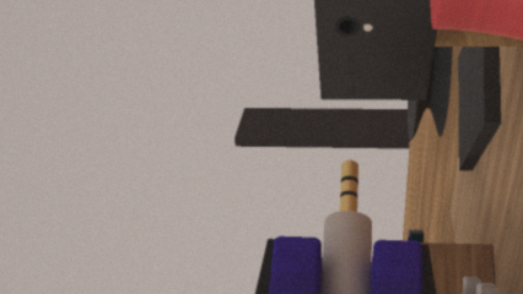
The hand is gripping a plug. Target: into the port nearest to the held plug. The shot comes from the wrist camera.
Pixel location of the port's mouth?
[347, 26]
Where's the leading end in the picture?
[350, 163]
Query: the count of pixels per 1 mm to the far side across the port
3.2
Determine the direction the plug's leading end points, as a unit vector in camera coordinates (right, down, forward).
[0.06, -0.87, 0.48]
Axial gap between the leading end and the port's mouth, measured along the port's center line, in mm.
39.0 mm
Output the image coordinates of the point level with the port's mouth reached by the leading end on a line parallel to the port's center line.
[355, 26]
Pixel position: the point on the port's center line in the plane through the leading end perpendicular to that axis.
[341, 163]
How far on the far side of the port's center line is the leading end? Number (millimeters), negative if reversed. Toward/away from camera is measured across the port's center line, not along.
-0.2
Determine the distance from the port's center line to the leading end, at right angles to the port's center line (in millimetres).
1.7 mm
